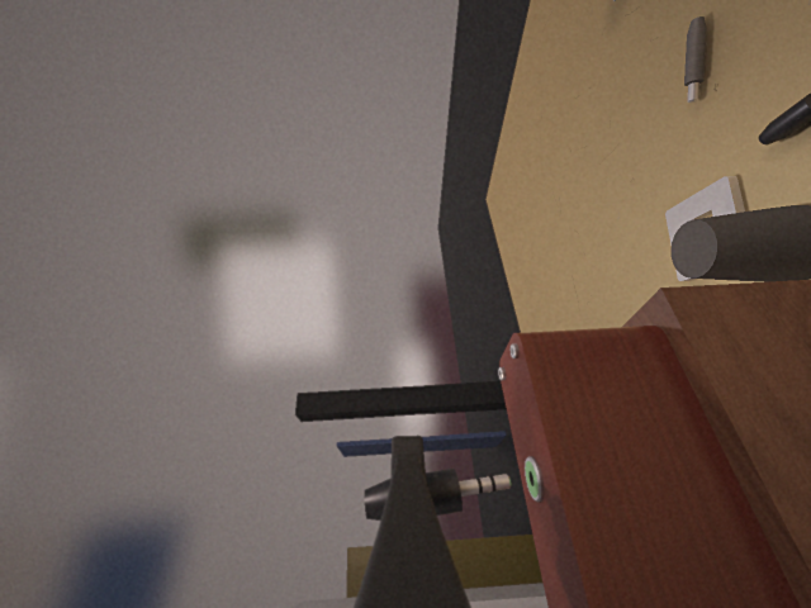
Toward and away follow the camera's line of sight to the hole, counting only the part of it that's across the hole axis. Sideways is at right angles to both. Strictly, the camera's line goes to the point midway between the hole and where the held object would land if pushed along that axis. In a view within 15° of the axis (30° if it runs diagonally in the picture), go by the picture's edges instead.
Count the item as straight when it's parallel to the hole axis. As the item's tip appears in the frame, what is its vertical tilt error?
Tip tilted up
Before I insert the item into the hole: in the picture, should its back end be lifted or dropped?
Lifted
